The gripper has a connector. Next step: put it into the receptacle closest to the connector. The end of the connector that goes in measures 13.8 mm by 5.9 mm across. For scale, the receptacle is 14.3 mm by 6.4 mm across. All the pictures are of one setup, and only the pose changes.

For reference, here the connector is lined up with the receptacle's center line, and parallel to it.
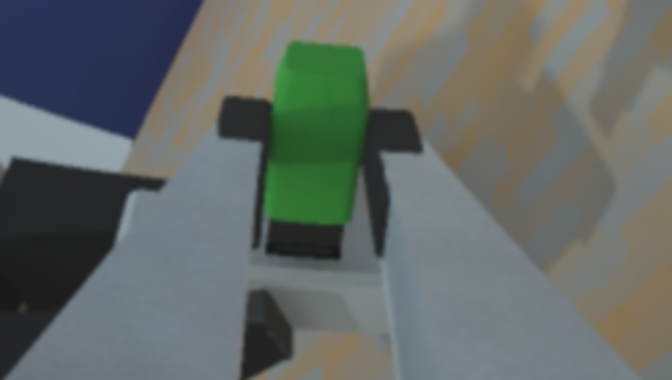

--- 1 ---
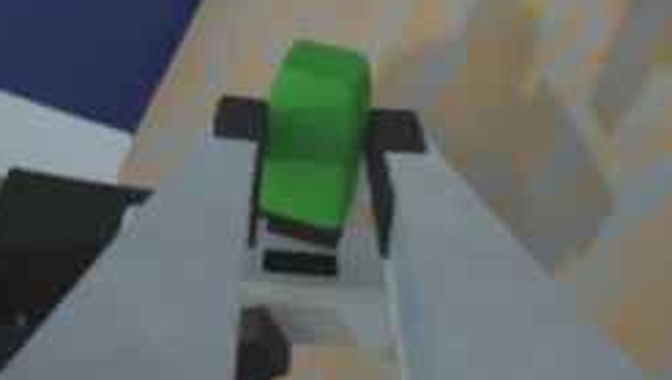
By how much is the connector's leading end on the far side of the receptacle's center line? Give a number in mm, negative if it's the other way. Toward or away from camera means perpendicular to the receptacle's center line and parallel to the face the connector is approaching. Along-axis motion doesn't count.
2.7

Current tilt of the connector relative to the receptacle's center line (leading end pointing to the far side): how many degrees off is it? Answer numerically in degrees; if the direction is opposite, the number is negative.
1

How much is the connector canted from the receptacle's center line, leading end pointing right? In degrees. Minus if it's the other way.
0

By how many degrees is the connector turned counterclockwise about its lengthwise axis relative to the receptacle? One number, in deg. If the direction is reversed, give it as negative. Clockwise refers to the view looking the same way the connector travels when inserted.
-16

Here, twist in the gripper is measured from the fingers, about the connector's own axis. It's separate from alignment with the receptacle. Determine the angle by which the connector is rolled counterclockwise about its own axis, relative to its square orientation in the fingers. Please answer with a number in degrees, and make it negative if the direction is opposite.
-16

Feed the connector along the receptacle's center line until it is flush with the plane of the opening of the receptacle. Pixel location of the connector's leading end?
(301, 253)

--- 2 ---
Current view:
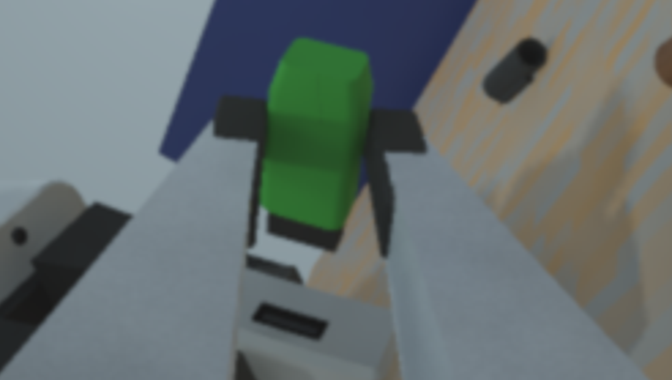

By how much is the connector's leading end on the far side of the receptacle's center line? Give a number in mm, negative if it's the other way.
5.4

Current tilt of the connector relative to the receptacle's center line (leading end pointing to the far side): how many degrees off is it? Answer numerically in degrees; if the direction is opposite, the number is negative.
6

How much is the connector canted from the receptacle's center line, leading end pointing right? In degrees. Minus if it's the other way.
-1

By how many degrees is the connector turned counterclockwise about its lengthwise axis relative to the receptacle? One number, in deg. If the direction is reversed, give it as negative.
2

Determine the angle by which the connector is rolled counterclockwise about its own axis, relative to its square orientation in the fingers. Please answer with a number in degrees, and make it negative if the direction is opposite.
-17

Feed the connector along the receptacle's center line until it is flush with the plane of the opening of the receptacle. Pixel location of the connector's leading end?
(297, 304)

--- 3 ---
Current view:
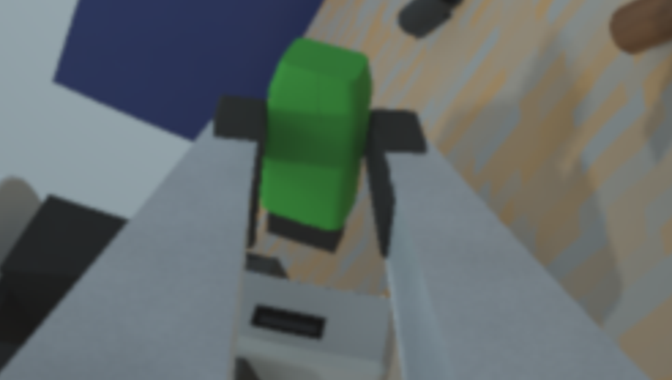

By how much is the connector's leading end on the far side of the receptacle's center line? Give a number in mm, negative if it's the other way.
6.4

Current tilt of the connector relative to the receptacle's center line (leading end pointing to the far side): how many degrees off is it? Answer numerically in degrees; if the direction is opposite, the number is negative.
0

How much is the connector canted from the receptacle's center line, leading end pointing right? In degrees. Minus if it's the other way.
0

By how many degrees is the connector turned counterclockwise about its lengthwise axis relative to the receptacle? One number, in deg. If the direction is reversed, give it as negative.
-9

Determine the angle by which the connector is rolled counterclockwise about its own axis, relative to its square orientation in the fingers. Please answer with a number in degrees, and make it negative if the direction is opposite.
-19

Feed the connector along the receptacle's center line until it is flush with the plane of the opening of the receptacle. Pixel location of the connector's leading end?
(297, 299)

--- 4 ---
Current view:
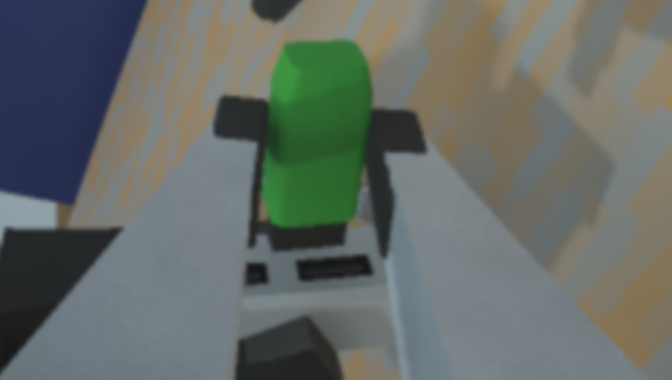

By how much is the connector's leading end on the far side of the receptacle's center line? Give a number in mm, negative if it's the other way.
0.6

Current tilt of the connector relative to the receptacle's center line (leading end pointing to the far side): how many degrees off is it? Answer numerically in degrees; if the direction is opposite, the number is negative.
-1

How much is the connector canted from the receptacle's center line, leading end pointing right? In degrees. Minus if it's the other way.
-4

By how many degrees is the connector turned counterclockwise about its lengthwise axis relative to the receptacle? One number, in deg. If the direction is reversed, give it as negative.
6

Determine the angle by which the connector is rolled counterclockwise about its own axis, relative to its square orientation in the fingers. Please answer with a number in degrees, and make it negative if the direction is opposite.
15

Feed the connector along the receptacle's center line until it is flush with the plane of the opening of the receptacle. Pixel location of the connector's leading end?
(304, 264)

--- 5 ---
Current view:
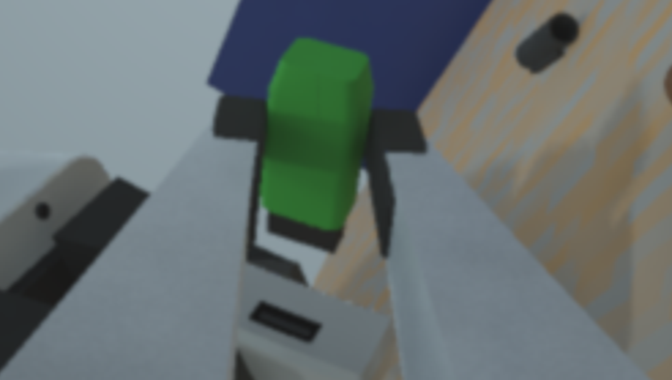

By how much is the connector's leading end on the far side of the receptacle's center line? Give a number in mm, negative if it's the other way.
0.9

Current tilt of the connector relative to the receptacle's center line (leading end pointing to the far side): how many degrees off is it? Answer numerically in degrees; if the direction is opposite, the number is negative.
0

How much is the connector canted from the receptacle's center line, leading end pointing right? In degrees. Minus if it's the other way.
0

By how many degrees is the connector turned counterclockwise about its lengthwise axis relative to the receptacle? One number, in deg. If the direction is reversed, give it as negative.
3

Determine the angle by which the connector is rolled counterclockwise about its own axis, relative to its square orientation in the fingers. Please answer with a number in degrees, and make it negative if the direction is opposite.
-20

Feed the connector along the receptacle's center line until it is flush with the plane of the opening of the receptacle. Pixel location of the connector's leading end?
(294, 319)

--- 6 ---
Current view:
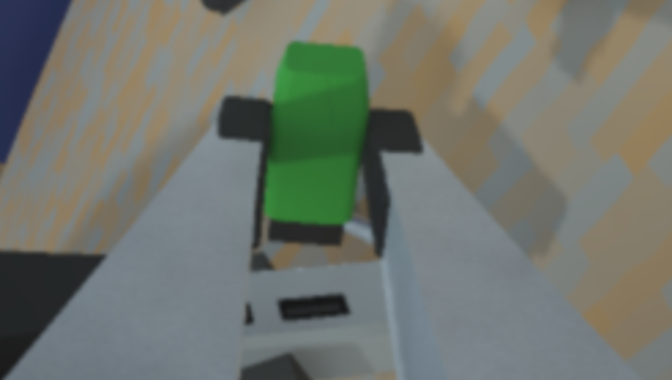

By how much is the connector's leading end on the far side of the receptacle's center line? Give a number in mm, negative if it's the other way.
-0.8

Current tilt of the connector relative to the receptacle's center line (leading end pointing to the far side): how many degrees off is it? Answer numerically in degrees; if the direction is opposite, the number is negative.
0

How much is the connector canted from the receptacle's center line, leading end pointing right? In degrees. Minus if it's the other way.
0

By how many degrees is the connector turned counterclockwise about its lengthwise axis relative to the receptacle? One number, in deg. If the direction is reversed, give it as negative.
-13

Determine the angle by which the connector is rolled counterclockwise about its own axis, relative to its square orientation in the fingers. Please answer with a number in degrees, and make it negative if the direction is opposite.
0

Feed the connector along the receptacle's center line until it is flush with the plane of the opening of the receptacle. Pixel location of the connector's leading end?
(296, 308)

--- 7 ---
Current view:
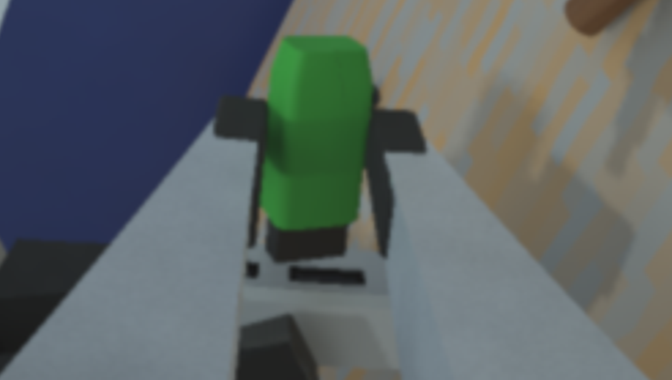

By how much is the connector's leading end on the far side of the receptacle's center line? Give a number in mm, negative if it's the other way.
-2.7

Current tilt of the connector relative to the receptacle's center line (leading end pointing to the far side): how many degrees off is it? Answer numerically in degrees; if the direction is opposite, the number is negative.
0

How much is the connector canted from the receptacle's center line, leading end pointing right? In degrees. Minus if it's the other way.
0

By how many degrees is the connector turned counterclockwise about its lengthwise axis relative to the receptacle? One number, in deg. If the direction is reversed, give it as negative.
21

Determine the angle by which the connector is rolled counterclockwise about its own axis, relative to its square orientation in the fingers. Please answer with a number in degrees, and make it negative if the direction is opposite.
21

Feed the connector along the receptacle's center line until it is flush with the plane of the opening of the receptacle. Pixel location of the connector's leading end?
(302, 280)
